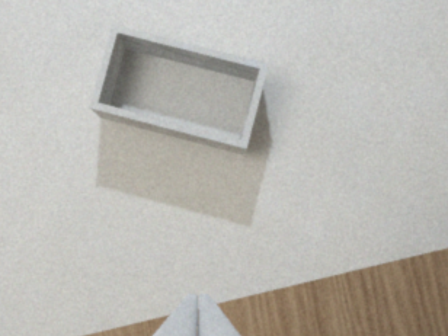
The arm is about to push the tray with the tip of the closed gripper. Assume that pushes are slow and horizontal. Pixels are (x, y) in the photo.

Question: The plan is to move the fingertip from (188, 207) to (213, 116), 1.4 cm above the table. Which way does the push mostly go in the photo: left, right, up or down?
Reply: up

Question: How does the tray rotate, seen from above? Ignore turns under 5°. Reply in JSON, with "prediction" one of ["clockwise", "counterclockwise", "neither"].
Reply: {"prediction": "counterclockwise"}
